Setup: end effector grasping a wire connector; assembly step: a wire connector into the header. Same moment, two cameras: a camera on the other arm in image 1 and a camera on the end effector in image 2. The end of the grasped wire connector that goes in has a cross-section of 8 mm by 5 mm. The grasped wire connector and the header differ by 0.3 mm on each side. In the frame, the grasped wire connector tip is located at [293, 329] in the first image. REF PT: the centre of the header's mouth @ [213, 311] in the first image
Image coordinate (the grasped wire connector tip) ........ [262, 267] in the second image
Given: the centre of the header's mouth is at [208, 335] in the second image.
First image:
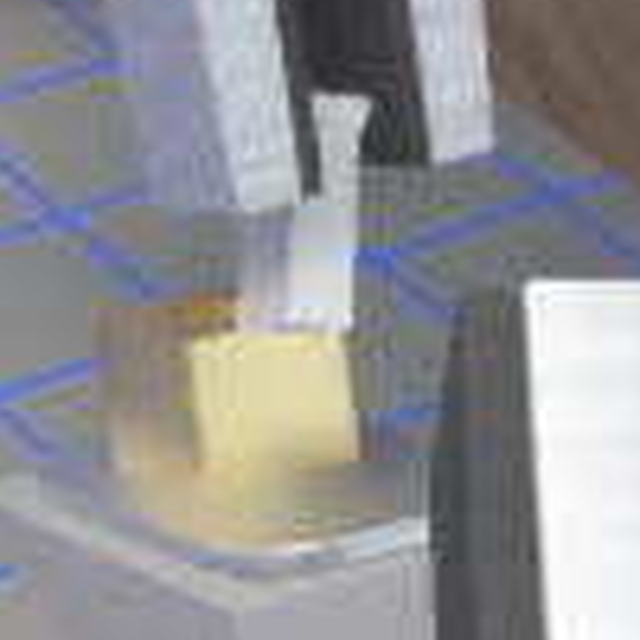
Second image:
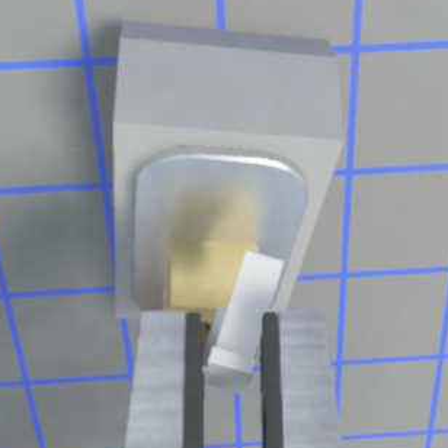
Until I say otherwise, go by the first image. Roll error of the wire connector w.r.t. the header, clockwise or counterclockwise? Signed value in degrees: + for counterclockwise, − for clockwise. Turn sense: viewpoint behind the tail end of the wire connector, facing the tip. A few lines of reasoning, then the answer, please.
Across its tip, its midline runs from [263, 328] to [324, 331]
Matched to the header, that would run from [262, 328] to [324, 331]
So it's rolled about 2° counterclockwise
Final answer: 2
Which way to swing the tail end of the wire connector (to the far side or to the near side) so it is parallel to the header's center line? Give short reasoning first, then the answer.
If it were straight, the wire connector would be seen about 78° from end-on
It's seen about 93° from end-on
Its tail end leans 93 - 78 = 15° to the far side, so its tip points to the near side
Final answer: near side
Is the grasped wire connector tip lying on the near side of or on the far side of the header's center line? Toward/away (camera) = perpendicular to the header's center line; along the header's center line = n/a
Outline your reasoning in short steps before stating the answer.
The first image: tip at [293, 329], header at [213, 311]
The second image: tip at [262, 267], header at [208, 335]
Let g be the gap along the axis, d the offset away from the first image's camera, and s the offset to the right in the first image
s ≈ 5.7 mm
In the first image it looks -2.2 mm out along the axis: 0.98 g + 0.2 d = -2.2
In the second image it looks 7.2 mm across the axis (right is positive): -0.49 d - 0.87 s = 7.2
Solving: g = 2.8 mm, d = -24.8 mm
Final answer: near side
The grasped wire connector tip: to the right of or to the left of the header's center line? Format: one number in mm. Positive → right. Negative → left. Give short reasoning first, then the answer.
Tip at [293, 329], header at [213, 311]
Gap along the axis ≈ 2.8 mm
Pushed straight in, it lands at [299, 367]
Its miss has a component of 75.8 px right
Scale that way ≈ 13.22 px/mm
Offset = 75.8 / 13.22 = 5.7 mm
Final answer: 5.7
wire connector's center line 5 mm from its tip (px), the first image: [296, 260]
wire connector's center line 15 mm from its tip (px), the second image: [231, 368]
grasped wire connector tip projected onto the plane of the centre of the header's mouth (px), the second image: [262, 249]
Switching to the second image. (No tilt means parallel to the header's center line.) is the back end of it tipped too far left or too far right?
left
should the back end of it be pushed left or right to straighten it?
right
